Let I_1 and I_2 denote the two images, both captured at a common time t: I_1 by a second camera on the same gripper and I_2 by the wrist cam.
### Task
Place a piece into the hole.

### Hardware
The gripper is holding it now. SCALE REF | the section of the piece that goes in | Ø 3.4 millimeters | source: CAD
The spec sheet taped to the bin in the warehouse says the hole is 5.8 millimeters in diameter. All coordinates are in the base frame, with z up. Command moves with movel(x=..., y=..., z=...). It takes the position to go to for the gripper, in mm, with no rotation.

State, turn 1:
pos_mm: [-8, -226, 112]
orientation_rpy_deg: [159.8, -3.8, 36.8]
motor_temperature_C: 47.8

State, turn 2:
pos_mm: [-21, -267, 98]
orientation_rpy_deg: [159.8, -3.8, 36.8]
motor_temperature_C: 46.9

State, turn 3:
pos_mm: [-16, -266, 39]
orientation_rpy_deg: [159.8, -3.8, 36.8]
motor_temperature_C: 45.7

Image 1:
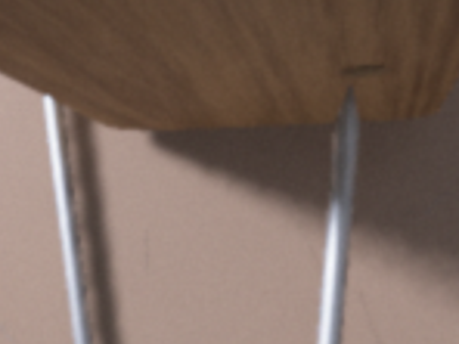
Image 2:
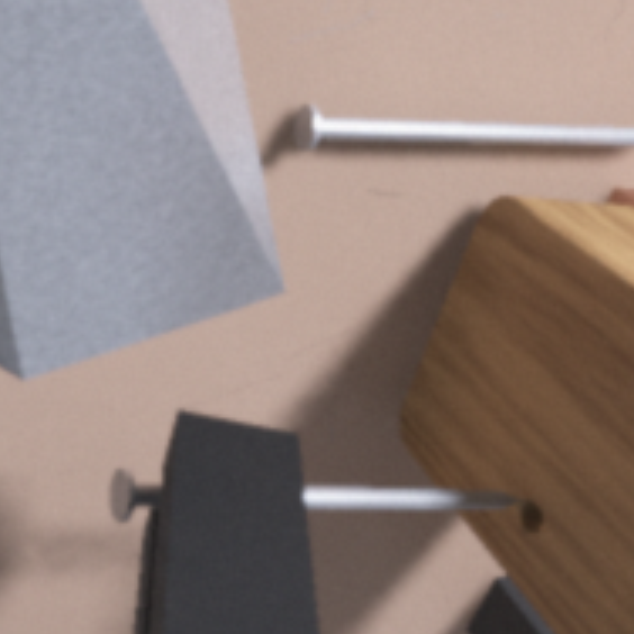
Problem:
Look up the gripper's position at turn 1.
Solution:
[-8, -226, 112]
